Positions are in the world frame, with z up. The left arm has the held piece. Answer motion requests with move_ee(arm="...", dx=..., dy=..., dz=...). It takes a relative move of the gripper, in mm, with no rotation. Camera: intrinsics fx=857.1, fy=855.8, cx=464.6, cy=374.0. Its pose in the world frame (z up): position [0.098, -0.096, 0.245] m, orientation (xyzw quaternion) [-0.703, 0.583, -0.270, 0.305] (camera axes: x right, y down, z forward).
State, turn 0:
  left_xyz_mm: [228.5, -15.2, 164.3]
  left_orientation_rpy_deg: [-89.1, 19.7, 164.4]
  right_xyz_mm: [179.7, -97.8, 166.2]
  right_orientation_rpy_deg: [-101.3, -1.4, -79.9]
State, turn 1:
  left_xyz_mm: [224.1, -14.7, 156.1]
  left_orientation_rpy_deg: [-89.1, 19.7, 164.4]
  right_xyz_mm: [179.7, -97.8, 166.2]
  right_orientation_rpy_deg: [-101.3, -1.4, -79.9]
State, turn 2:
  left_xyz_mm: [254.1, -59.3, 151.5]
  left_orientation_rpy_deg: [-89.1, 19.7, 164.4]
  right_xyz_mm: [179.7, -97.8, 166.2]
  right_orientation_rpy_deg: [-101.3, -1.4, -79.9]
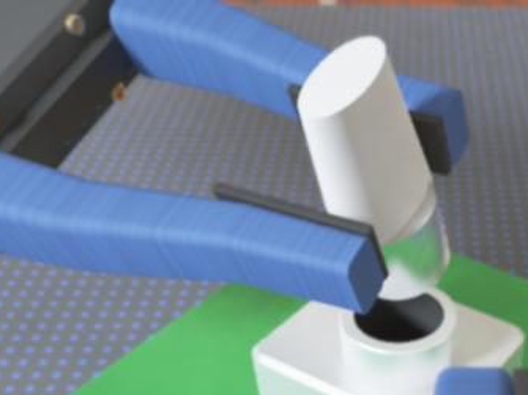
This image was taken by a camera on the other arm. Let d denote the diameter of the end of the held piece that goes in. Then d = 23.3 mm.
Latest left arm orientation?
[-89.1, 19.7, 164.4]

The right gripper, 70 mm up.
move_ee(arm="right", dx=0.0, dy=0.0, dz=70.0)

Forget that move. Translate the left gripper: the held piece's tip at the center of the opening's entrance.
move_ee(arm="left", dx=4.5, dy=2.4, dz=-19.8)
